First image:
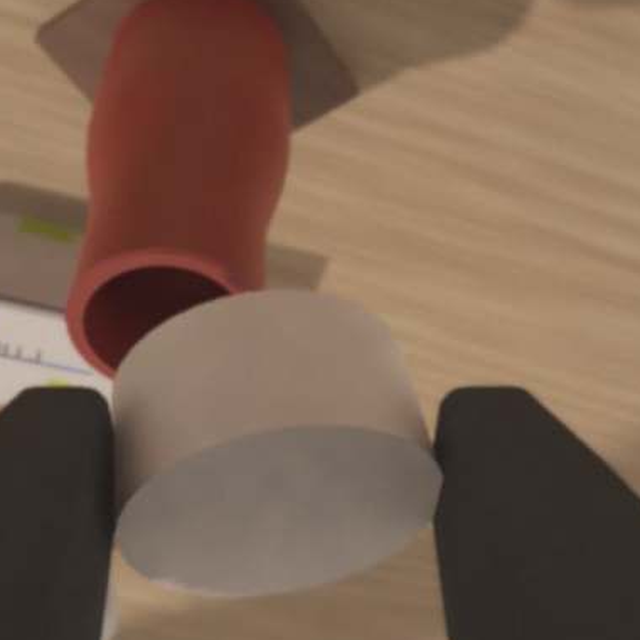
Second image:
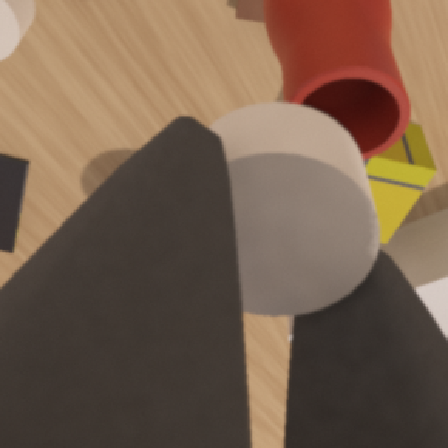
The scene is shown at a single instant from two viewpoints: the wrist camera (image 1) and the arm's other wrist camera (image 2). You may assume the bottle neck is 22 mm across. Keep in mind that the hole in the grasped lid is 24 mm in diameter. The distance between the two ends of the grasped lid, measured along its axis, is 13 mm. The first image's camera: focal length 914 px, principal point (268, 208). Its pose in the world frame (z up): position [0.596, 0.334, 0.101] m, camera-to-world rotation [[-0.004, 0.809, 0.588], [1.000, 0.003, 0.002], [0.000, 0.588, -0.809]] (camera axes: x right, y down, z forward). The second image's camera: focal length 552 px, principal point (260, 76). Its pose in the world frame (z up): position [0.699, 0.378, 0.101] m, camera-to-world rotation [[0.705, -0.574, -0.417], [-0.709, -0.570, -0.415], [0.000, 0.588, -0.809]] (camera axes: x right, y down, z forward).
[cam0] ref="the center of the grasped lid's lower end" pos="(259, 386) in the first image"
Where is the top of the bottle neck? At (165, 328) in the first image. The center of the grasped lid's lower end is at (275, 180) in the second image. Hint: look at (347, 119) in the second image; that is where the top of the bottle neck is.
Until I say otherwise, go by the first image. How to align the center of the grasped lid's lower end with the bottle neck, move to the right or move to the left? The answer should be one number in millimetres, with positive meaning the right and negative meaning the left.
-9.6

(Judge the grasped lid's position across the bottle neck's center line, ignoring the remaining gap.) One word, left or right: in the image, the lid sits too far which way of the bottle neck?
right

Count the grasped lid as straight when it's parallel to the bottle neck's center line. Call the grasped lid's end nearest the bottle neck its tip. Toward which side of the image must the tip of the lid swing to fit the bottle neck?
Right

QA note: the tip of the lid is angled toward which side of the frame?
Left

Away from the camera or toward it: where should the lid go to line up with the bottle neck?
Away from it

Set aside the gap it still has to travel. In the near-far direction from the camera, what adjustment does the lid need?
Move it farther from the camera.

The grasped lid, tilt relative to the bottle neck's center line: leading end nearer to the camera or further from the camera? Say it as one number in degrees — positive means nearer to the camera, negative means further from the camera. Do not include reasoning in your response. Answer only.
6.5
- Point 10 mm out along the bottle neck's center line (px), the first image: (156, 397)
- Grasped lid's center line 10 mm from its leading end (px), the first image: (276, 485)
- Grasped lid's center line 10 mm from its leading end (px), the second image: (275, 224)
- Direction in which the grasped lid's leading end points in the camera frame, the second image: [0.02, -0.42, 0.91]
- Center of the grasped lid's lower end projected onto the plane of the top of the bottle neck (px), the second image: (273, 112)
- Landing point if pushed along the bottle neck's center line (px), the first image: (260, 273)

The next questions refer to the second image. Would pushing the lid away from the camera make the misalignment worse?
No

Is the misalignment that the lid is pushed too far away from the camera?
No
